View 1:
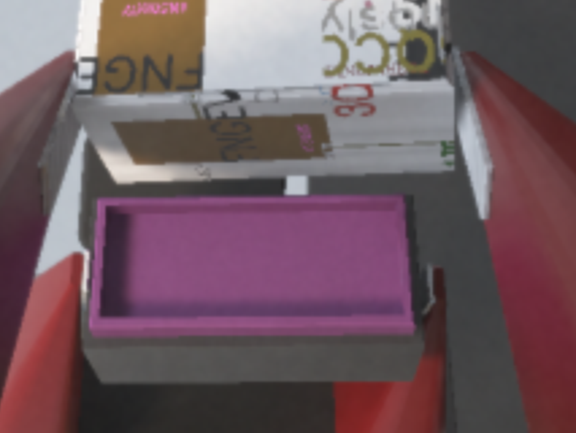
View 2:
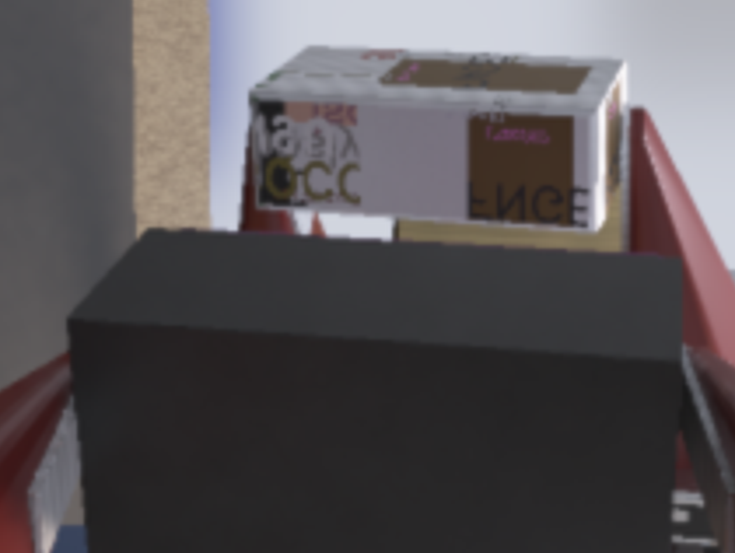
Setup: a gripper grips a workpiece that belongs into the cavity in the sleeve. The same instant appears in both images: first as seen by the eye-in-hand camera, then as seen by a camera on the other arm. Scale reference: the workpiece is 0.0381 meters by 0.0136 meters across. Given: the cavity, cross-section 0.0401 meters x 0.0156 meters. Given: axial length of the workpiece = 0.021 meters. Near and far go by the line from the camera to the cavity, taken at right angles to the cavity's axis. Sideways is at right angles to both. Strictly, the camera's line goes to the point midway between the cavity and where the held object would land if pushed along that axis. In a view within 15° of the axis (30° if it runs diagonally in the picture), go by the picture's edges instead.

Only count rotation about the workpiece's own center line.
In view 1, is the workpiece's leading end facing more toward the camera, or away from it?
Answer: away
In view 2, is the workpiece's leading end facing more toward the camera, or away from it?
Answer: toward
